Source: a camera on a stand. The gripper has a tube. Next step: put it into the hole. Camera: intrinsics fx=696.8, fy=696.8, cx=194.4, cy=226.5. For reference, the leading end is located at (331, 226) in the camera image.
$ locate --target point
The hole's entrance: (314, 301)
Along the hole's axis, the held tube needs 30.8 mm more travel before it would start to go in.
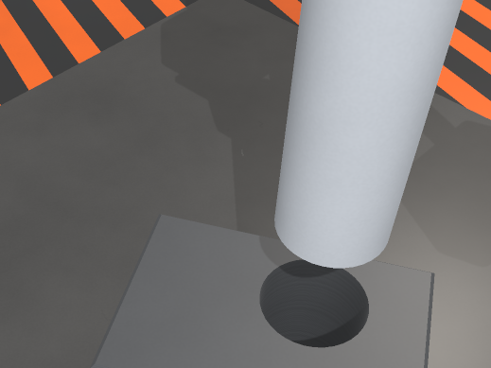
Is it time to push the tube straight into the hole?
Yes. It's lined up and straight, so push it straight in.
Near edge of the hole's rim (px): (304, 345)
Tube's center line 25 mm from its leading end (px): (347, 151)
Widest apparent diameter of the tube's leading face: 104 px
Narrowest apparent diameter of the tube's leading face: 73 px
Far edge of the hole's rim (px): (322, 260)
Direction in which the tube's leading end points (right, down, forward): [0.00, 0.68, 0.73]
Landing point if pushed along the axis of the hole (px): (315, 299)
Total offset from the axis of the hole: 0.6 mm
